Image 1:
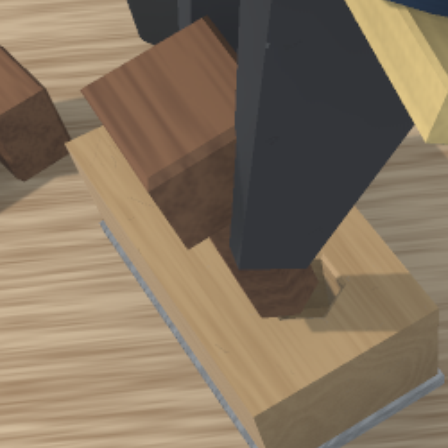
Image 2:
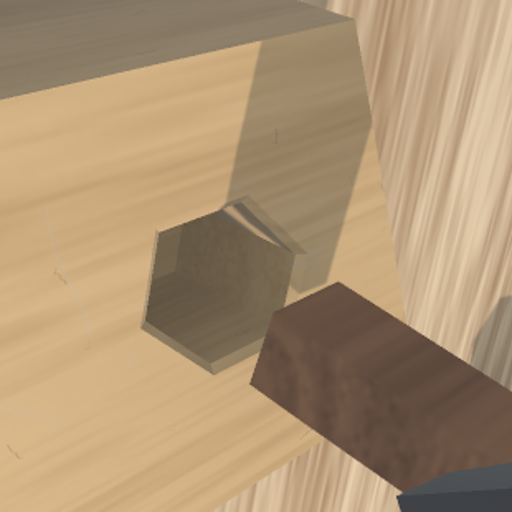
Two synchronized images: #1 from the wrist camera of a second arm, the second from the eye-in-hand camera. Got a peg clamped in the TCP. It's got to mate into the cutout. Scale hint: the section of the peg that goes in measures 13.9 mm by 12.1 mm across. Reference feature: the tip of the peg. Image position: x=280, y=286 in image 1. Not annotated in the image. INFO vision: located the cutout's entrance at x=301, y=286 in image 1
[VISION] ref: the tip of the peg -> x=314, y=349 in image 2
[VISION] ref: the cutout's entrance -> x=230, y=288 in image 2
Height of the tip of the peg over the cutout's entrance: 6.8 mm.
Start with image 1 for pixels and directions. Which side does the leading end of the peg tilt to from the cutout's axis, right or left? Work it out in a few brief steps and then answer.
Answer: Leading end at x=280, y=286
50 mm back along its center line: x=177, y=99
If it were straight, that would be at x=223, y=66
The difference has a component of 51.8 px left
At about 7.85 px/mm, that's 51.8 / 7.85 = 6.6 mm
Its tail end leans asin(6.6 / 50) = 8° that way, so its leading end points right
Answer: right

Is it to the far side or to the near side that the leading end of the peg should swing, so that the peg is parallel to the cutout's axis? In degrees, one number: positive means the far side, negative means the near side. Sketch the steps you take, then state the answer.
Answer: If it were straight, the peg would be seen about 35° from end-on
It's seen about 32° from end-on
Its tail end leans 35 - 32 = 3° to the near side, so its leading end points to the far side
Answer: -3

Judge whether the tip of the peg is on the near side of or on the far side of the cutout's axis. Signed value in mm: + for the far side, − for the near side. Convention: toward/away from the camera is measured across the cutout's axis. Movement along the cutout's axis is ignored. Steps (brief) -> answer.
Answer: Image 1: leading end at x=280, y=286, cutout at x=301, y=286
Image 2: leading end at x=314, y=349, cutout at x=230, y=288
Let g be the gap along the axis, d the offset away from image 1's camera, and s the offset to the right in image 1
s ≈ -3.8 mm
In image 1 it looks 0.7 mm out along the axis: 0.57 g + 0.82 d + 0.02 s = 0.7
In image 2 it looks 8.2 mm out along the axis: 0.63 g - 0.67 d - 0.4 s = 8.2
Solving: g = 6.7 mm, d = -3.7 mm
Answer: -3.7

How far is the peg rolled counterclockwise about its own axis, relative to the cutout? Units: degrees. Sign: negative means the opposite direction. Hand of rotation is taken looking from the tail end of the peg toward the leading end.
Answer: -2

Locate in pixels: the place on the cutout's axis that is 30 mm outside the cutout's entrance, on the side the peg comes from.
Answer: x=277, y=178

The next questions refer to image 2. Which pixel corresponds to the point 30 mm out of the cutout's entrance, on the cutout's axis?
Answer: x=480, y=423

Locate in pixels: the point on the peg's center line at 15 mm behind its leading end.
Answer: x=435, y=431

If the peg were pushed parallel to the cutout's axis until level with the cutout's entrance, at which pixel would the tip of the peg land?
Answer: x=266, y=323

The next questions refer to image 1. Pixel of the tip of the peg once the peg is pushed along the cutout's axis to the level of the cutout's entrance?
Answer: x=285, y=306

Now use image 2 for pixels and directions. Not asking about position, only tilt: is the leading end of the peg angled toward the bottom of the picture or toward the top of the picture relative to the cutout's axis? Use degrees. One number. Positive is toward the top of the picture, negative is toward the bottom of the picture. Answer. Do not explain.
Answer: 4

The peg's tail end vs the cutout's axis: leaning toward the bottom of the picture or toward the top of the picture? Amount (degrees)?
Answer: down, 4 degrees

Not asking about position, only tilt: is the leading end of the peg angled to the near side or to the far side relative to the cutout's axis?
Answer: near side

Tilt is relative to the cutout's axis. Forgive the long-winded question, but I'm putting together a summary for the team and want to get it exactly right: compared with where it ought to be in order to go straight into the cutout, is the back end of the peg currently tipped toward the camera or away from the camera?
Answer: Away
